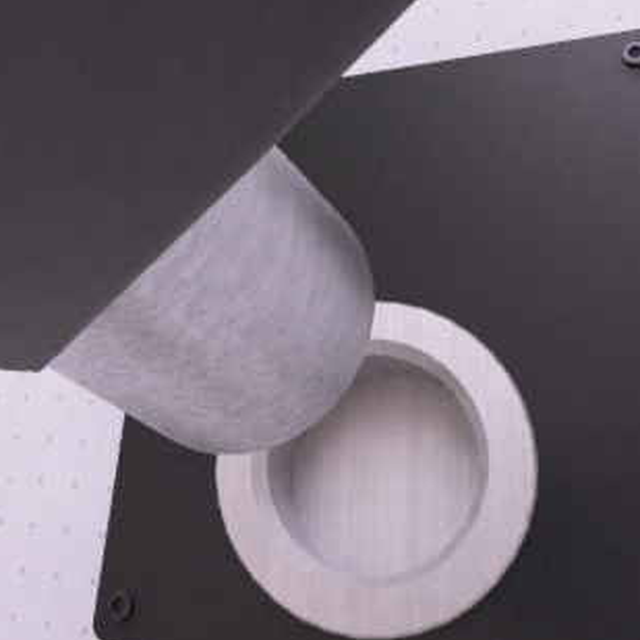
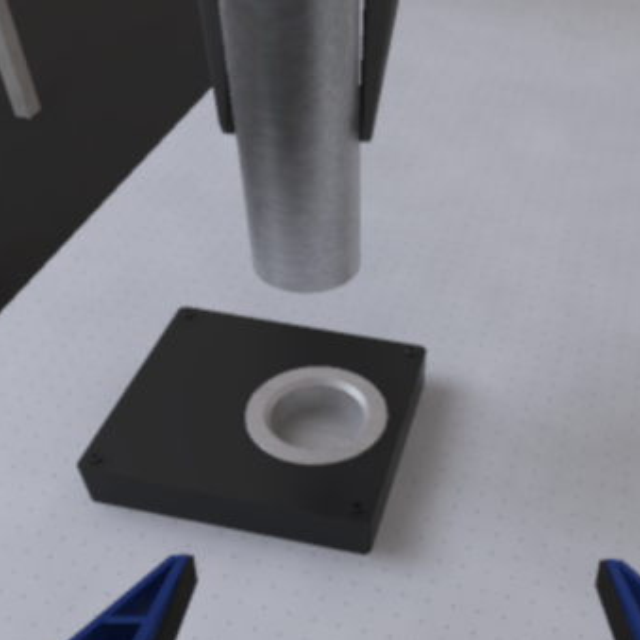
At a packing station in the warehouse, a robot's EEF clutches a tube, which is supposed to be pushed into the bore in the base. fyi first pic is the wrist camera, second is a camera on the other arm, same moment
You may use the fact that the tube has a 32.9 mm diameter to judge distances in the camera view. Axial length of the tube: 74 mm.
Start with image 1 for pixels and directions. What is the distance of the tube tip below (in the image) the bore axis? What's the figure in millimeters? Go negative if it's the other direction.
-0.2
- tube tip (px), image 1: [238, 312]
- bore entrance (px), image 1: [362, 456]
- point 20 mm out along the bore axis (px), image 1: [310, 416]
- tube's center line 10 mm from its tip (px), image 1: [198, 280]
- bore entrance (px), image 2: [316, 412]
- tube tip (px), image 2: [306, 261]
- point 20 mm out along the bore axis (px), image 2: [313, 367]
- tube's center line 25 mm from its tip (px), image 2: [301, 179]
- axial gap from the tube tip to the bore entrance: 55.3 mm
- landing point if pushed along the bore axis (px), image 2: [317, 400]
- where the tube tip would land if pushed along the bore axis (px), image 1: [401, 447]
